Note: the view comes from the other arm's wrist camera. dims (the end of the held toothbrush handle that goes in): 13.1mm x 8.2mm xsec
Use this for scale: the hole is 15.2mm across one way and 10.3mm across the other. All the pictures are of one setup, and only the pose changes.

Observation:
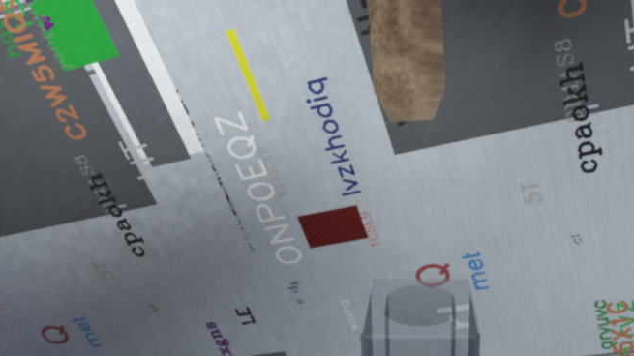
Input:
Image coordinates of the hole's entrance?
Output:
(420, 304)

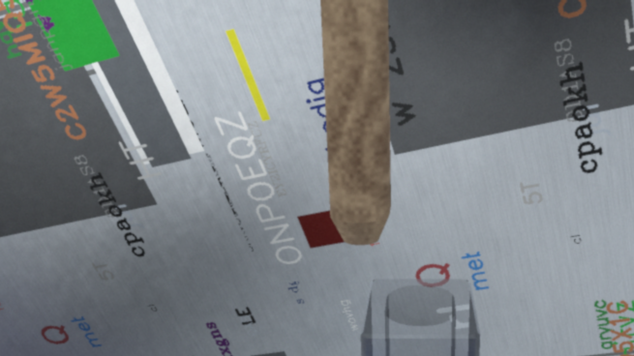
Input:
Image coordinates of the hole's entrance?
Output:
(420, 304)

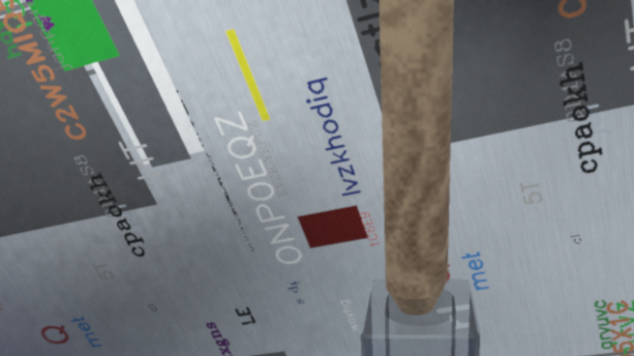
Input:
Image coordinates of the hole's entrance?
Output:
(420, 304)

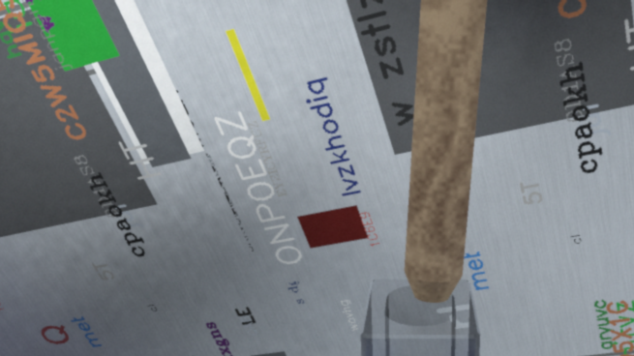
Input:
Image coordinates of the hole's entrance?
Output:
(420, 304)
